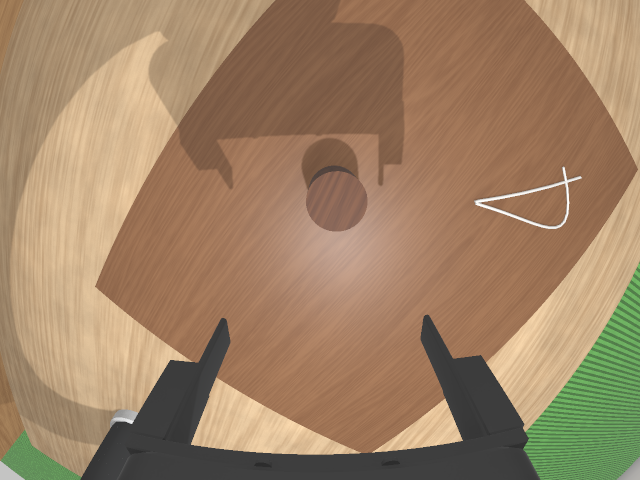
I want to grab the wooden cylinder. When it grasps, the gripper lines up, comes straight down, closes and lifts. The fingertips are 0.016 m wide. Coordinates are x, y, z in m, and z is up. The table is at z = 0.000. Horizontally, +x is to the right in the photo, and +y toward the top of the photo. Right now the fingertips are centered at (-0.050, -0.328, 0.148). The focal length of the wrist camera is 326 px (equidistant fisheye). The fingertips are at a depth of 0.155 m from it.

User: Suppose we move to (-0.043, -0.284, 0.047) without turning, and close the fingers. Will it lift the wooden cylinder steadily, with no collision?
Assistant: Yes.

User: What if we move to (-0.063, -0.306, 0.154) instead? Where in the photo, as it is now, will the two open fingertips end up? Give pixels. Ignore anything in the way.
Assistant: (193, 296) and (404, 295)

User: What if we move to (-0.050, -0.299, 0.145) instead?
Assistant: (223, 275) and (427, 272)
